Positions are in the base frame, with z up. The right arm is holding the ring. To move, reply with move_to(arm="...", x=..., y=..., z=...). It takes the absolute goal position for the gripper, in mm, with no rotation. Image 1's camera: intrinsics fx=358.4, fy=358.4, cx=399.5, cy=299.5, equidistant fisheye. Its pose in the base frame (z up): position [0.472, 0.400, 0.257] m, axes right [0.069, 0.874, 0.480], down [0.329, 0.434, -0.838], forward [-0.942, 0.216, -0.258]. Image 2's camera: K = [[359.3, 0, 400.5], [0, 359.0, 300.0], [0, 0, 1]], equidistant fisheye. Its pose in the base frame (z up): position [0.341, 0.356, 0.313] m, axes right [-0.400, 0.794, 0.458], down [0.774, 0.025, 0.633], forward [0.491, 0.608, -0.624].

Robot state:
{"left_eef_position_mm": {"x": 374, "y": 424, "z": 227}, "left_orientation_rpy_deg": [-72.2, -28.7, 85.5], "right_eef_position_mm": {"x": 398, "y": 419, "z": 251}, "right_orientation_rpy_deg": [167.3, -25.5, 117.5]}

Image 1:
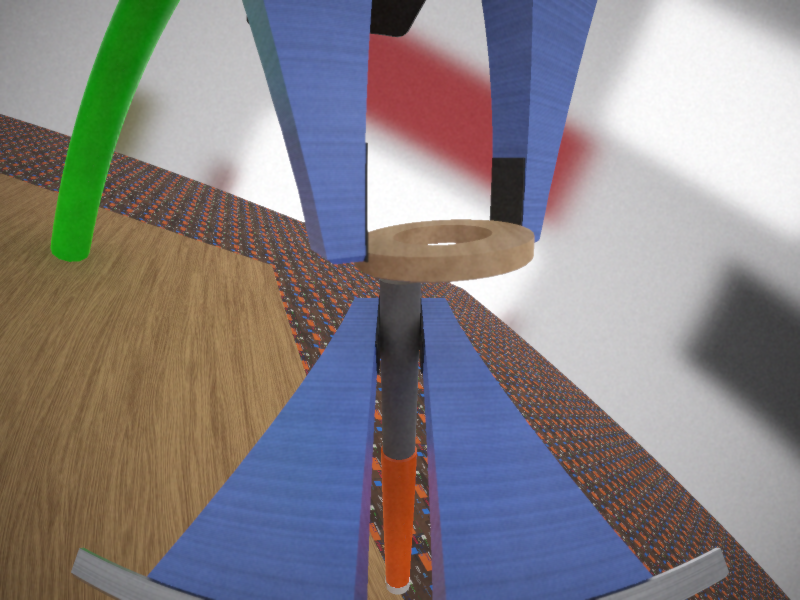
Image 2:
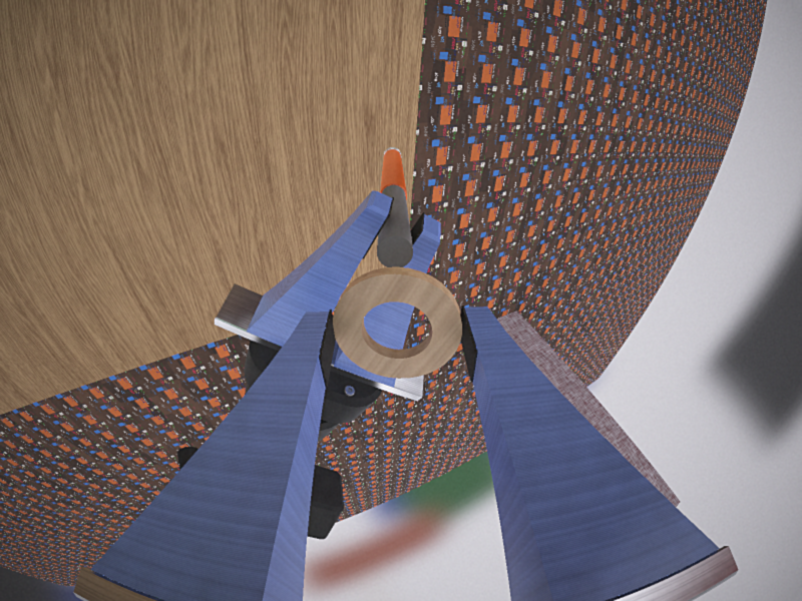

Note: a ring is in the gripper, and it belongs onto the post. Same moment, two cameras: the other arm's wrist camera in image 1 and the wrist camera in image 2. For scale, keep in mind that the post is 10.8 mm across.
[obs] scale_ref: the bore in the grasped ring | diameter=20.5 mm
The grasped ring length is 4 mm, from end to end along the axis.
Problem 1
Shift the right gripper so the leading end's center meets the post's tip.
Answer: move_to(arm="right", x=381, y=417, z=239)
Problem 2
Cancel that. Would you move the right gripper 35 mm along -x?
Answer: move_to(arm="right", x=363, y=419, z=251)
